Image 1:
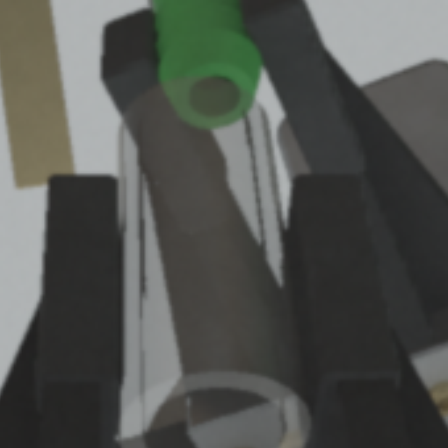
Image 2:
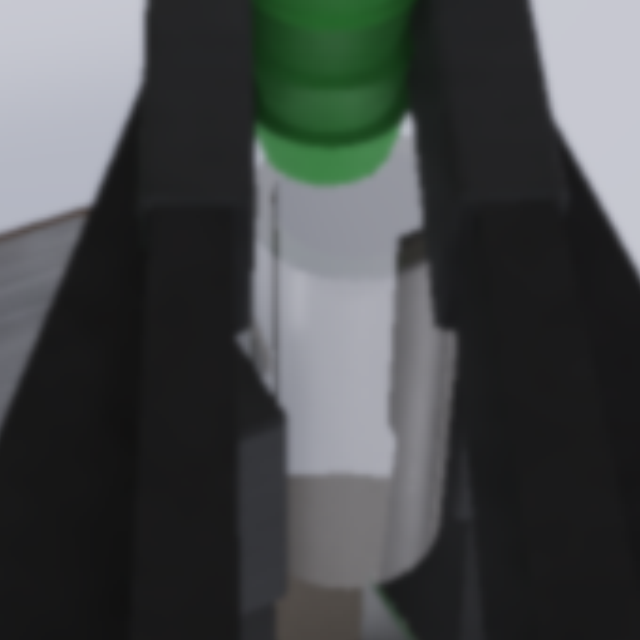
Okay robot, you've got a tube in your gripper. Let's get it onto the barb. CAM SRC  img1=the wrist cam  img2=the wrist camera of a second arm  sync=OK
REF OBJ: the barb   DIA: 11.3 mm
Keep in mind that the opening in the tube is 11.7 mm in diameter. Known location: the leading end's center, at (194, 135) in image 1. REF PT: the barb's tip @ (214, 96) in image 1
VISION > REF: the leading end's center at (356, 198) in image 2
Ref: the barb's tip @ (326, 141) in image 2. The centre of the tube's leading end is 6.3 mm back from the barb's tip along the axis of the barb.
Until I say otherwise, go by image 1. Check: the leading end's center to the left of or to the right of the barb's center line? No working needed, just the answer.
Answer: left
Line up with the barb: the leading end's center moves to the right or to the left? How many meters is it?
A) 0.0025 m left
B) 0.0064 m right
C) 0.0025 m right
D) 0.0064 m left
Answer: C
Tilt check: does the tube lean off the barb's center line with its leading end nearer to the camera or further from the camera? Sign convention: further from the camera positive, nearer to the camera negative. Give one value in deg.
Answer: 0.2
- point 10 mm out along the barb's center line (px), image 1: (222, 158)
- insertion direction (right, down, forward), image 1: [-0.01, -0.59, 0.81]
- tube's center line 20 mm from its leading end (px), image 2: (350, 382)
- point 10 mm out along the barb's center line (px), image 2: (322, 247)
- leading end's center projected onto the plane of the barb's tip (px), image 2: (359, 130)
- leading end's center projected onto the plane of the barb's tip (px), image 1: (190, 96)
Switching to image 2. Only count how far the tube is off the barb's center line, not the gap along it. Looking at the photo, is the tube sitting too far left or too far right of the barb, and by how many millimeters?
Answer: Too far right, 2.2 mm
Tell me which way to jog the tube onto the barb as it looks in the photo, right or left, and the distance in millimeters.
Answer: Left, 2.2 millimeters
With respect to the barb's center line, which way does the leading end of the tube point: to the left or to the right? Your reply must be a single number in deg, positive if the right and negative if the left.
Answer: -1.0
